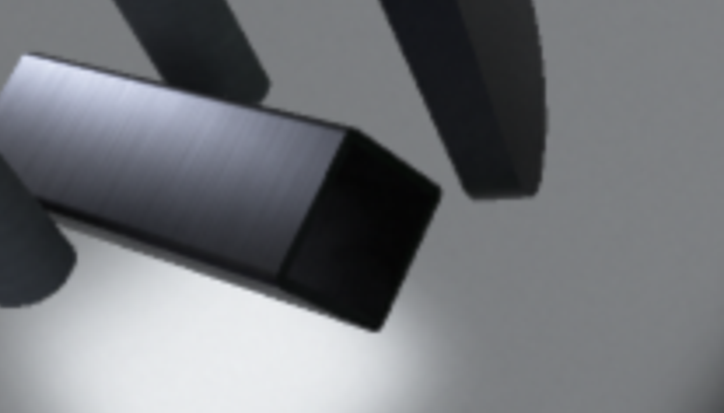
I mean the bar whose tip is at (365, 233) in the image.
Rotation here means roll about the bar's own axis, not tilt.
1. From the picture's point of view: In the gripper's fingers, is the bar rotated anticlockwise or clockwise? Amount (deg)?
23° anticlockwise
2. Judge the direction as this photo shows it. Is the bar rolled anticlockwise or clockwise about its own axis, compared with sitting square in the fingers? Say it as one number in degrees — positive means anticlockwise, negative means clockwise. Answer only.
23
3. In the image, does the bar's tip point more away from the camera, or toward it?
Toward
